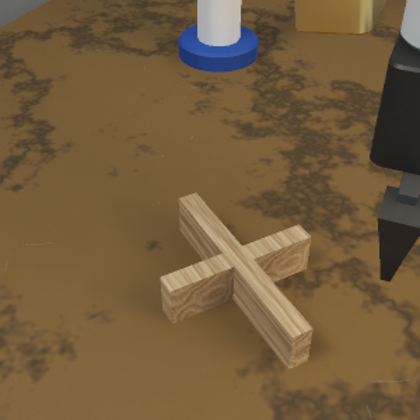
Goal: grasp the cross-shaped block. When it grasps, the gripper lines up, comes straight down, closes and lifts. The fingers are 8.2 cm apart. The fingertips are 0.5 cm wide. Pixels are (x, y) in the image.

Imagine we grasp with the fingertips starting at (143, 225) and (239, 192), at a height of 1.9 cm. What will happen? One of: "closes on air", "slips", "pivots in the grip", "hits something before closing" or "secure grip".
secure grip
